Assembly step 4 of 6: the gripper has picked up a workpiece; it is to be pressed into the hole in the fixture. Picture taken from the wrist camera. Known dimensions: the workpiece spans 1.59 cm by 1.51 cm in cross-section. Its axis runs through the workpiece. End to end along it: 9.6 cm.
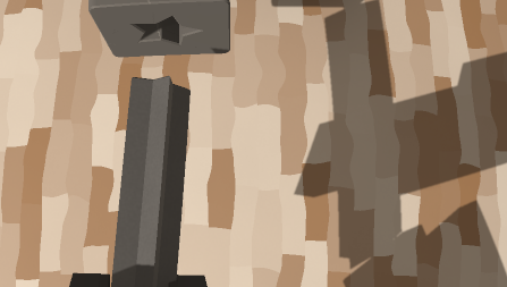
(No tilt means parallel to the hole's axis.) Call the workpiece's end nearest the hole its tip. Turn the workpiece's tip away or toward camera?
toward
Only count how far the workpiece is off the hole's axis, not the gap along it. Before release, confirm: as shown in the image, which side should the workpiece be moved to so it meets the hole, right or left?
Right
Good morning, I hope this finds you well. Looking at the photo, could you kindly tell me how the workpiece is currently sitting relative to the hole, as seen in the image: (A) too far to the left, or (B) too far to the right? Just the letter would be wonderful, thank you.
A
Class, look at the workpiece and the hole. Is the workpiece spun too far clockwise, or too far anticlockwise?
clockwise
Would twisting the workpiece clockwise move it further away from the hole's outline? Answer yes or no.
Yes
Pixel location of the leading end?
[158, 85]
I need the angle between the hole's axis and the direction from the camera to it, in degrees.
65°
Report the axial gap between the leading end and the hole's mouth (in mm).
15.1 mm
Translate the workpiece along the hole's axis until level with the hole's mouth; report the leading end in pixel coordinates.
[158, 32]
